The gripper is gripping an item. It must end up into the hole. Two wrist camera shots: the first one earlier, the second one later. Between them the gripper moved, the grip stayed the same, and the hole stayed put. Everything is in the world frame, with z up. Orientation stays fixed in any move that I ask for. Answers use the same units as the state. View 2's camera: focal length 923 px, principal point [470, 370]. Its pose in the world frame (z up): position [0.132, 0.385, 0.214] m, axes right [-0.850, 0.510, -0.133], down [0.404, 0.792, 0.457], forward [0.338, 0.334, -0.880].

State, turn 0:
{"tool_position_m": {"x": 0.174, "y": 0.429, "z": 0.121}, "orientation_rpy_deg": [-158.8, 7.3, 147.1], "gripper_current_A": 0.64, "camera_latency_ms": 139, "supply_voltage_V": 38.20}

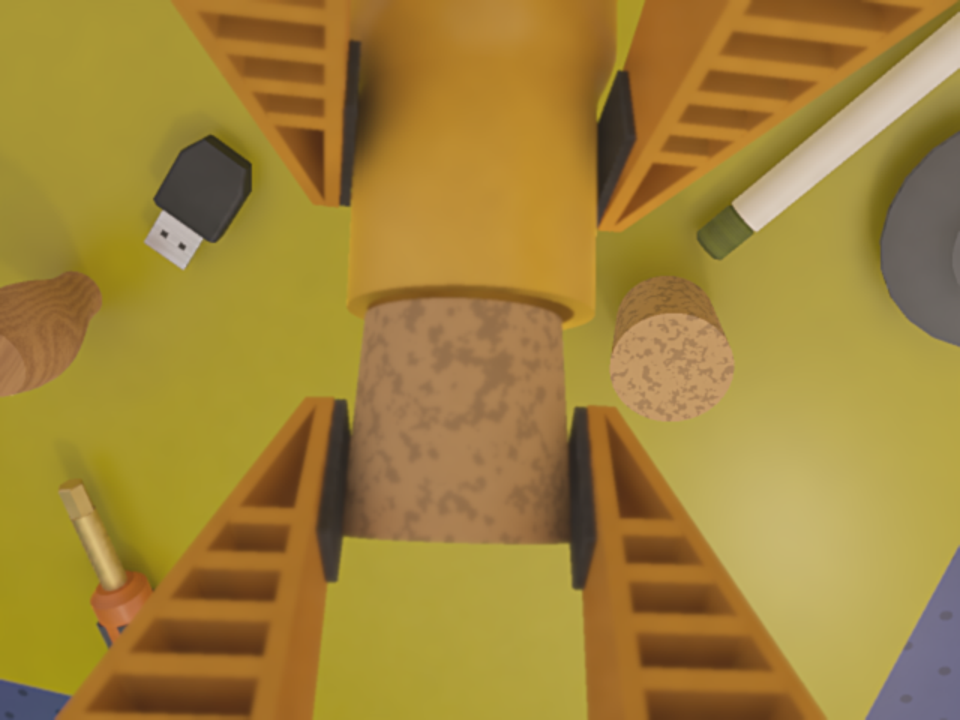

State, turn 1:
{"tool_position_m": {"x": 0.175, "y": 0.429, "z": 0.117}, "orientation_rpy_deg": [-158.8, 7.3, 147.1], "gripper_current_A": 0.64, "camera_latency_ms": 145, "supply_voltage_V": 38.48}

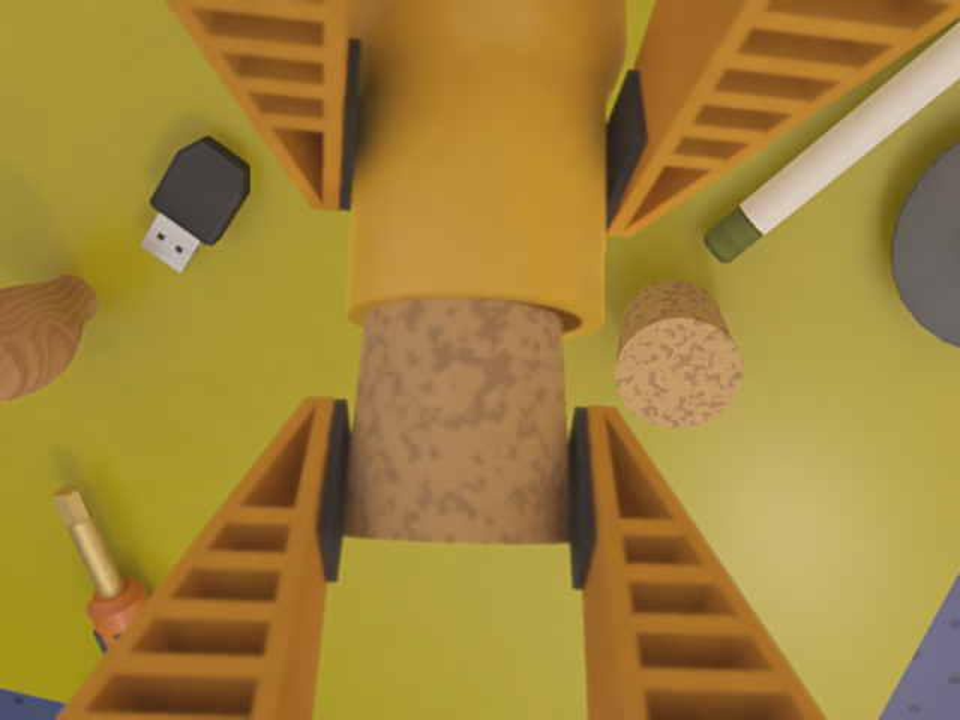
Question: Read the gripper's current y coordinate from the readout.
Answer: 0.429 m
